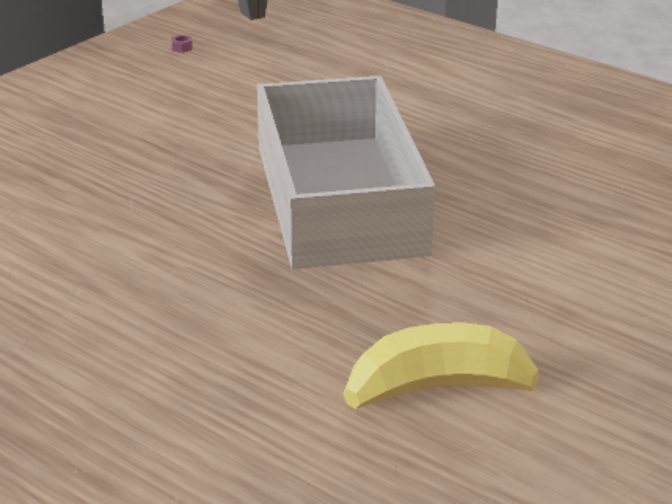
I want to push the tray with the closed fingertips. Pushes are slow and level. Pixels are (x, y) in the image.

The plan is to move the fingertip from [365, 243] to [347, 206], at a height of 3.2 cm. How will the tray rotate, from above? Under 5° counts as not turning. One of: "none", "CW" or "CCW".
none
